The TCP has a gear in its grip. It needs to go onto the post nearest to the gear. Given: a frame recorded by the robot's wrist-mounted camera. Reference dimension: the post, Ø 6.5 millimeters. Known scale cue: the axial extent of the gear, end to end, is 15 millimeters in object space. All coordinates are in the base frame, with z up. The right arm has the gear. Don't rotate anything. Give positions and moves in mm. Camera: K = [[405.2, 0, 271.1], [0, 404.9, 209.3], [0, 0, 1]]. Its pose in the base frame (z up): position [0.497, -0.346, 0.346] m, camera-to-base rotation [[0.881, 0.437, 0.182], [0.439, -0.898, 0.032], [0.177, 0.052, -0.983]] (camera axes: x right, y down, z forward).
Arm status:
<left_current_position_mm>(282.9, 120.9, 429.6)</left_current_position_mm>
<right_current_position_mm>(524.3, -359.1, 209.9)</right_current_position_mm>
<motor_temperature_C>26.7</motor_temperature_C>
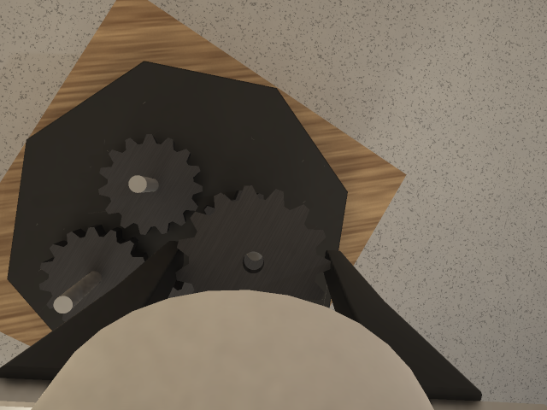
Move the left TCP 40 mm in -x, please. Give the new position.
(242.9, 120.9, 429.6)
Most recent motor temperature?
26.7 C
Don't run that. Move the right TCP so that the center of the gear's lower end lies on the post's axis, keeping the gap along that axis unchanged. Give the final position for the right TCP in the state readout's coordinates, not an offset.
(527.3, -358.0, 209.9)
